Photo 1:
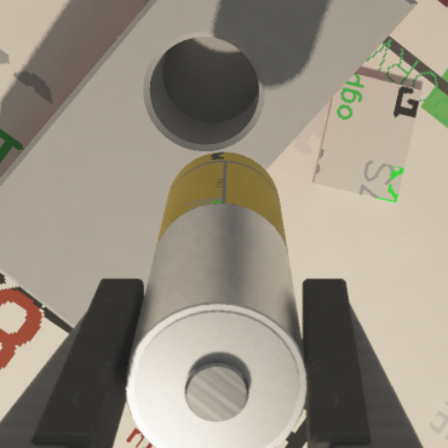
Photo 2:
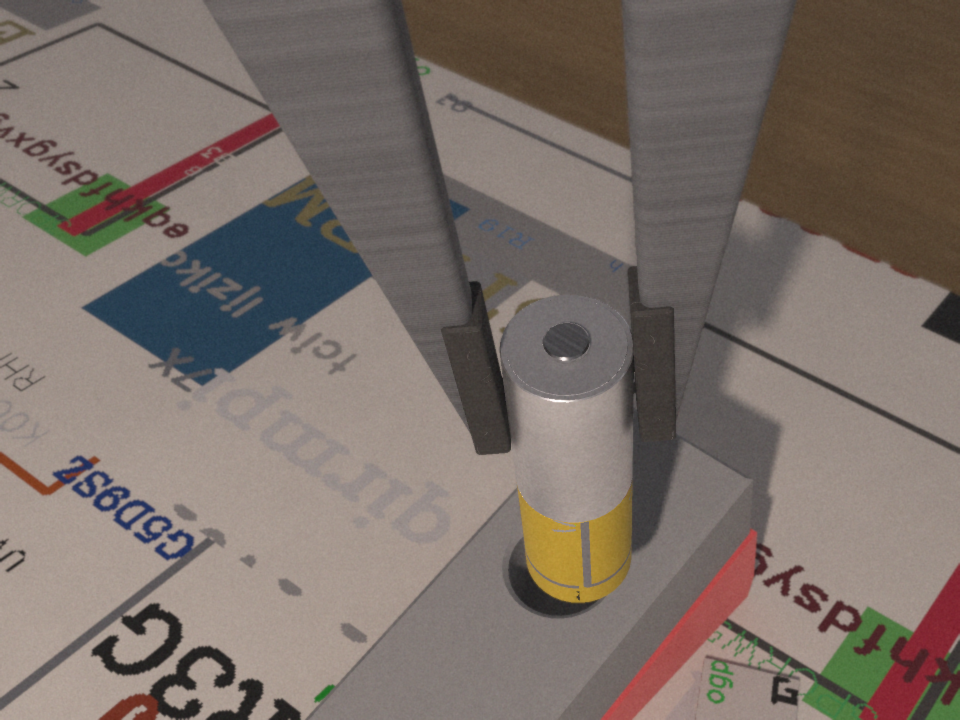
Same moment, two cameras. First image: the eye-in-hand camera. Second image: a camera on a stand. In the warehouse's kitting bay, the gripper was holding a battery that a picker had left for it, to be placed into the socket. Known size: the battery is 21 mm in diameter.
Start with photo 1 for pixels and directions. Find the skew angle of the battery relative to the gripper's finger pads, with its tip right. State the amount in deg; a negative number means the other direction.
-3

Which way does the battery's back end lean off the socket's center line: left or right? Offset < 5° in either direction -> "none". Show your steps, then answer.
Tip at (223, 205)
50 mm back along its center line: (219, 316)
If it were straight, that would be at (201, 317)
The difference has a component of 17.8 px right
At about 7.4 px/mm, that's 17.8 / 7.4 = 2.4 mm
Its back end leans asin(2.4 / 50) = 3° that way, so its tip points left
Answer: none

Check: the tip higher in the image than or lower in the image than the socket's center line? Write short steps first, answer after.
Tip at (223, 205), socket at (204, 92)
Gap along the axis ≈ 33.3 mm
Pushed straight in, it lands at (232, 160)
Its miss has a component of 67.9 px down in the image
Scale that way ≈ 4.45 px/mm
Offset = 67.9 / 4.45 = 15.3 mm
Answer: Lower
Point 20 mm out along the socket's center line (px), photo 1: (196, 111)
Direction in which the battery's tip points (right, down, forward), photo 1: [-0.05, -0.24, 0.97]
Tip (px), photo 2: (578, 555)
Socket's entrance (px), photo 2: (559, 564)
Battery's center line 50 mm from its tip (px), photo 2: (570, 416)
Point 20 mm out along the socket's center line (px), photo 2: (551, 522)
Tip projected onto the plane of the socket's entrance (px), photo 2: (589, 625)
